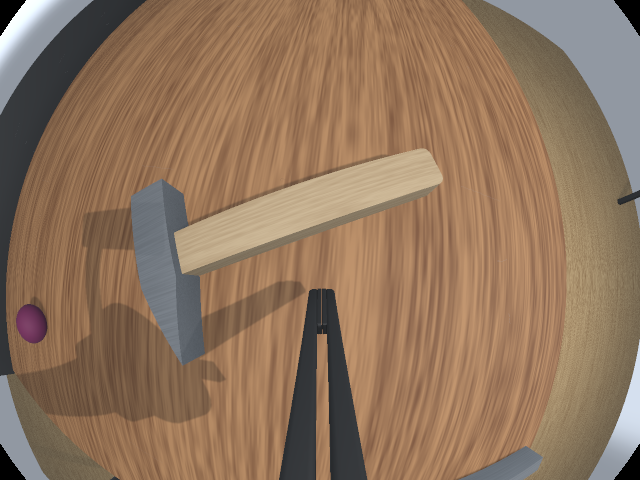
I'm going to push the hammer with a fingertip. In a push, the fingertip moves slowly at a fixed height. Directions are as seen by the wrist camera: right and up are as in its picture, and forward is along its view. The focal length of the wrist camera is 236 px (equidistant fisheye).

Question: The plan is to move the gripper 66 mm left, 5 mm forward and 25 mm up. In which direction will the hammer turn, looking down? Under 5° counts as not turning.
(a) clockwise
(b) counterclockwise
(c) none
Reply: b

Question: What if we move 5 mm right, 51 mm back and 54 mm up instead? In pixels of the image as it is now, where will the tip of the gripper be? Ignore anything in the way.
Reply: (342, 139)

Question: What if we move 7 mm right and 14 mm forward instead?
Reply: (334, 287)
